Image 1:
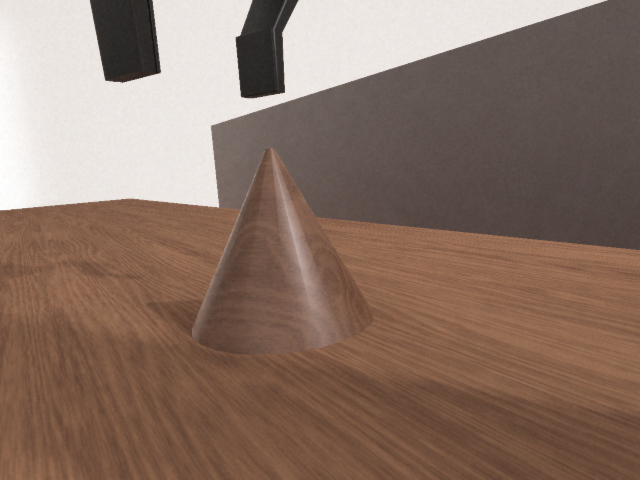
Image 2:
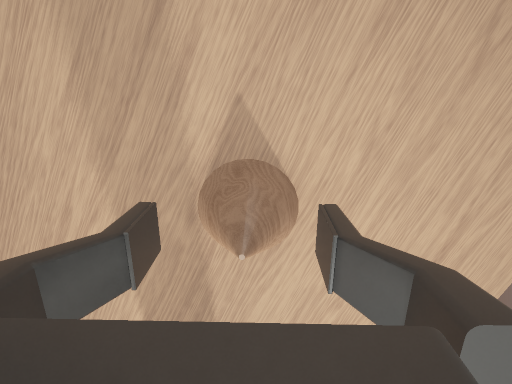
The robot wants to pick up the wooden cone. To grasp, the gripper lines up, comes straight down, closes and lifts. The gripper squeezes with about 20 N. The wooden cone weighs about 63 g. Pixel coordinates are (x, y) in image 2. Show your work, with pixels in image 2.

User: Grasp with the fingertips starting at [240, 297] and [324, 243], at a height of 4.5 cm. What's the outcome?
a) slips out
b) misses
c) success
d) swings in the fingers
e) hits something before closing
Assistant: Way in: clear.
Between the pads: nothing. They close 0.8 cm to the side of it.
Answer: b
